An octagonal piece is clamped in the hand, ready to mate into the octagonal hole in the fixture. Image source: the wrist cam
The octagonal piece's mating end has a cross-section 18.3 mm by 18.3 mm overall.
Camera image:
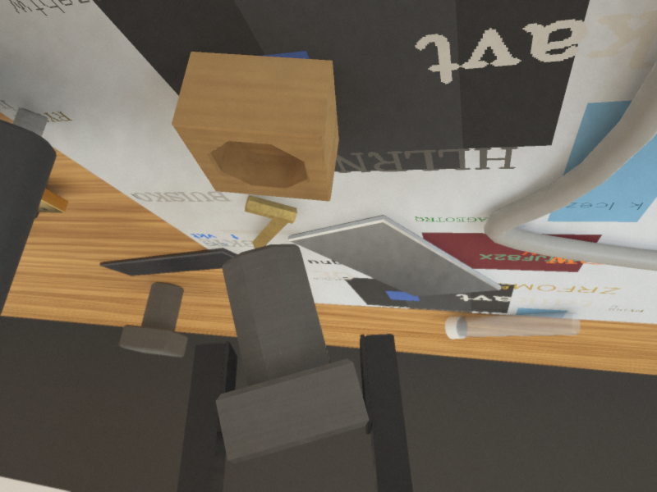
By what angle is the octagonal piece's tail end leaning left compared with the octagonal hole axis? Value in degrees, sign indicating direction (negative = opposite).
-23
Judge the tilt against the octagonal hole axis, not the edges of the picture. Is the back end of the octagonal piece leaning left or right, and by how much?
Right, 23°
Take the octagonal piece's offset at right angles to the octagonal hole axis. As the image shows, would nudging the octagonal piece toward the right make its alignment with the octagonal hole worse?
Yes
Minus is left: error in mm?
3.9 mm
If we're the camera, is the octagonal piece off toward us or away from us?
away from us
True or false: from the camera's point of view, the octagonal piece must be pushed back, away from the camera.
False
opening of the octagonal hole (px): x=260, y=168
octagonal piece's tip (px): x=262, y=256
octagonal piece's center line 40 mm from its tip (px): x=303, y=428
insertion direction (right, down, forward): [0.12, -0.94, 0.32]
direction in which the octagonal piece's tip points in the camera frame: [-0.26, -0.94, 0.24]
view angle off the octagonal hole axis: 64°
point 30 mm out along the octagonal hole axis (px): x=231, y=315
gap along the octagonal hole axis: 11.6 mm
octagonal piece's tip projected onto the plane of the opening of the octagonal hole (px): x=270, y=211
